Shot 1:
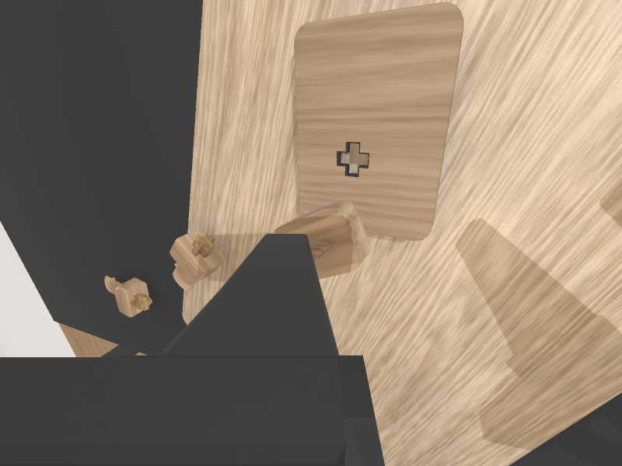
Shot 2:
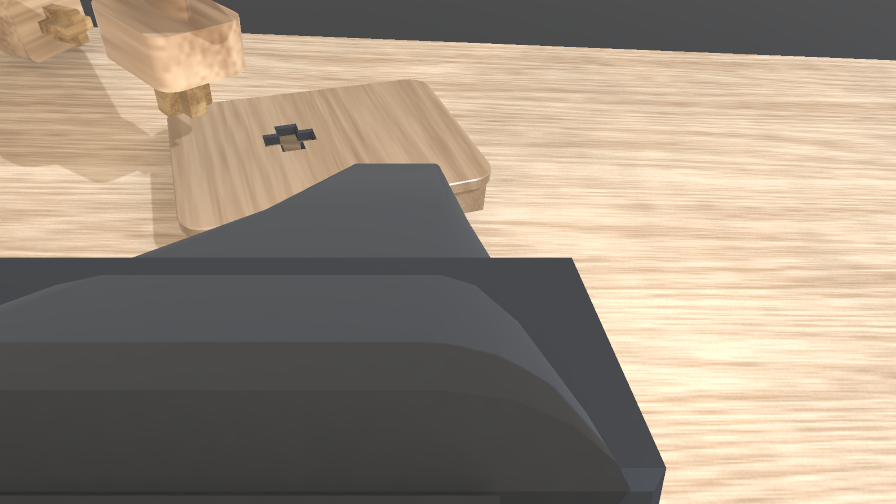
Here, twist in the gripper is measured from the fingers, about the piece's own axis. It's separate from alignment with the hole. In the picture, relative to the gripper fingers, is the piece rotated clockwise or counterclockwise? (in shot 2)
It's rotated counterclockwise.
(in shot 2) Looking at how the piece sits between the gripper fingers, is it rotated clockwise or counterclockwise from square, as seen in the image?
Counterclockwise
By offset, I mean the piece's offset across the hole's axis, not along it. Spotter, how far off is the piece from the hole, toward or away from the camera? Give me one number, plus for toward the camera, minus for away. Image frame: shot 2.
+4 mm
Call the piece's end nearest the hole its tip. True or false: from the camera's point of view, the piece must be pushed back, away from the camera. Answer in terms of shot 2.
True
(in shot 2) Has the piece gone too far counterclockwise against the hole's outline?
Yes
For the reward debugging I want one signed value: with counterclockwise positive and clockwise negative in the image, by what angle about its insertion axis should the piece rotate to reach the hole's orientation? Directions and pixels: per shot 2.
-28°
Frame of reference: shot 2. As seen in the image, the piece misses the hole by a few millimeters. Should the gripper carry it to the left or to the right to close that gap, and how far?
To the right, 30 mm
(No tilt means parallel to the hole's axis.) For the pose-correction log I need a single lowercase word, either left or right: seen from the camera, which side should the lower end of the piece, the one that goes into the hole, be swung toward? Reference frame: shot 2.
right
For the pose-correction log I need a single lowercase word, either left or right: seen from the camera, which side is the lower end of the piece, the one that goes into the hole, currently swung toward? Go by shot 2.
left
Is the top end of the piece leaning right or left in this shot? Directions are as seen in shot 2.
Right.
